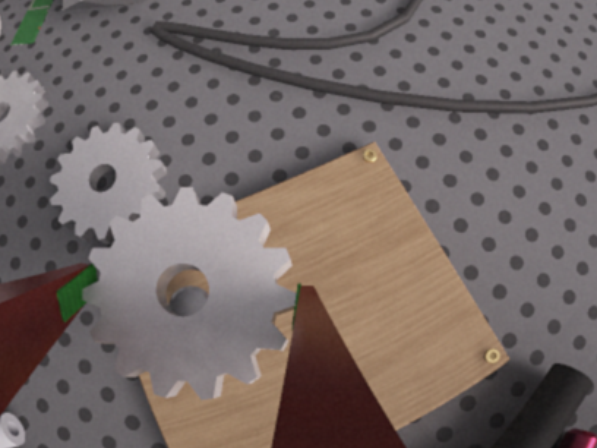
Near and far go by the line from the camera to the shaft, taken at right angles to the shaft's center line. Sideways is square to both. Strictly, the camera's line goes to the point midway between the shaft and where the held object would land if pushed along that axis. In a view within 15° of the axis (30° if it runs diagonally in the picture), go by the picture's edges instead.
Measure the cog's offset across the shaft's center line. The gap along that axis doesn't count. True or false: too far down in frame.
False
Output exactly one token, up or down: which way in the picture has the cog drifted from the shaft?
up
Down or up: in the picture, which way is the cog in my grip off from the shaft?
up
